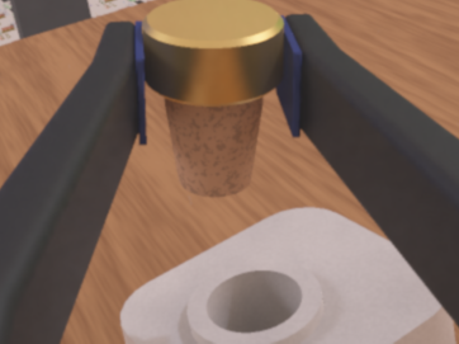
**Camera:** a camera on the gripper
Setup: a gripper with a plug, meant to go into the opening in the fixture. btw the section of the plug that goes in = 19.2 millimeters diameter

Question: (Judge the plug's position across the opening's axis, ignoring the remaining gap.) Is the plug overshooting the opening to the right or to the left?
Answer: left

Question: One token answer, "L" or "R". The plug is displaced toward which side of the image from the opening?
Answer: L

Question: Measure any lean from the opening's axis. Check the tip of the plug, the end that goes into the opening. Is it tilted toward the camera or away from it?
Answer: Away from it

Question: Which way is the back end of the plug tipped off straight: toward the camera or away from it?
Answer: The back end is tipped toward the camera.

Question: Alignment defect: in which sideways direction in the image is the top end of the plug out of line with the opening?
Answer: Right

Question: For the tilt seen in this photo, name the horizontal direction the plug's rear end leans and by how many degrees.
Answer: Right, 9.4°

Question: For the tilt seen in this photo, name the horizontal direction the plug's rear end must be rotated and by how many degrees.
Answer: Left, 9.4°

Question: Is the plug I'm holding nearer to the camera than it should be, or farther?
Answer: It's farther than it should be.

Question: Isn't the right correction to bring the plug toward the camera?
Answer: Yes

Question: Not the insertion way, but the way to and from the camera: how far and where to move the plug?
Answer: 2 mm closer to the camera
